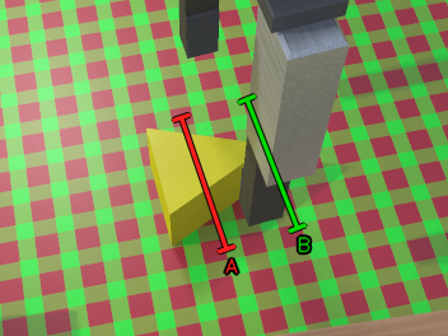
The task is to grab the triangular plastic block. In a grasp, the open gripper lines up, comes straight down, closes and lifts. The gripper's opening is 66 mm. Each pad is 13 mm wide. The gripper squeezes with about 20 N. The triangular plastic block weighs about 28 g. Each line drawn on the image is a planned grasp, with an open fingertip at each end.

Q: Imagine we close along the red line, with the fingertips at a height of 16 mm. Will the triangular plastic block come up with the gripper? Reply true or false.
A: true
